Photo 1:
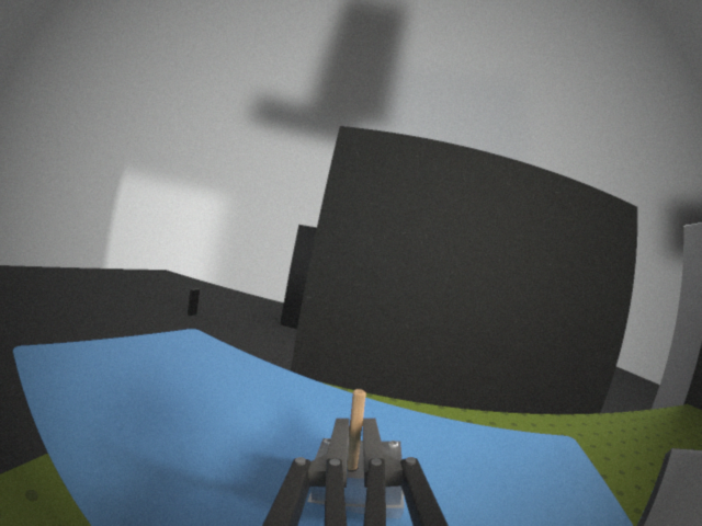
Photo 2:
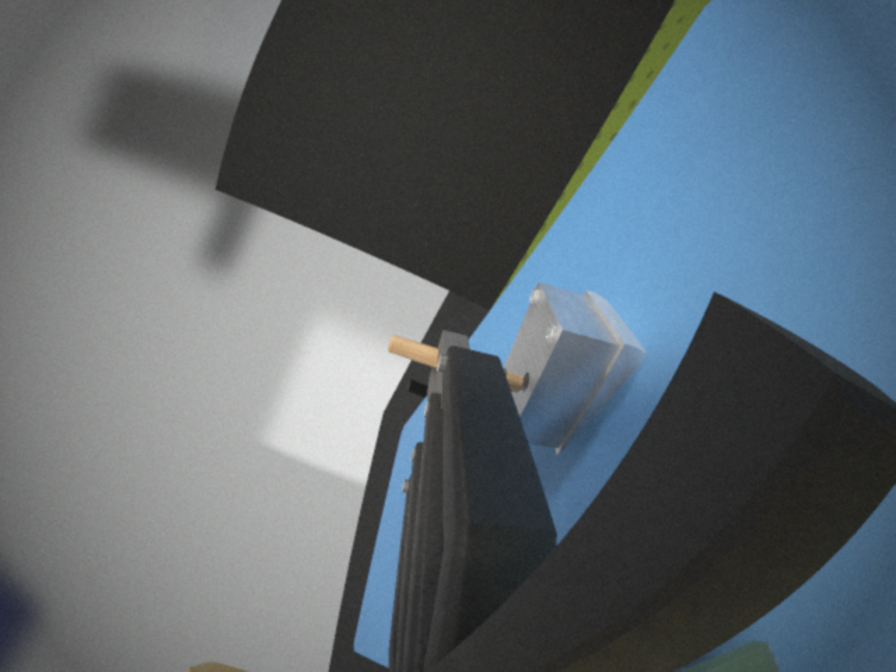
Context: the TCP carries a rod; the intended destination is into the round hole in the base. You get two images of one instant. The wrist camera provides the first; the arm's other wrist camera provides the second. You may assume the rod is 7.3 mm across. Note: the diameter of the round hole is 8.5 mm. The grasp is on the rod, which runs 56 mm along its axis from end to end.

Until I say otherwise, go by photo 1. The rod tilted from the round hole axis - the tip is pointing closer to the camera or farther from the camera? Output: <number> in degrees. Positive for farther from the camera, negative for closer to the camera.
-1
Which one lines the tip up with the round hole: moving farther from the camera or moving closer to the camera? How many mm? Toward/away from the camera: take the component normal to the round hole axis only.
farther, 3.3 mm
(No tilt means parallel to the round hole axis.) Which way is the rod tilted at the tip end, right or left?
Left
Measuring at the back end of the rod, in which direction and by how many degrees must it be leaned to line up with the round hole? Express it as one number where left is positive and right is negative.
+5°
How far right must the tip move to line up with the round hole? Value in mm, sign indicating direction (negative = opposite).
0.1
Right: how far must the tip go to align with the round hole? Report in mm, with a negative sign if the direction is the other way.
0.1
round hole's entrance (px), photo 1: (351, 467)
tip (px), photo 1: (351, 467)
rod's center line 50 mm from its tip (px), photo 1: (358, 400)
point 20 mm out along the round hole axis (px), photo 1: (351, 443)
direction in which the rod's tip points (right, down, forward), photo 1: [-0.08, 1.00, -0.04]
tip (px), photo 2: (520, 385)
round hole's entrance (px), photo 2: (525, 382)
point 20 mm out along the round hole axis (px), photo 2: (480, 372)
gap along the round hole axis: 2.7 mm
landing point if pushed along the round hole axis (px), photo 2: (526, 386)
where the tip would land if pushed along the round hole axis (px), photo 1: (351, 470)
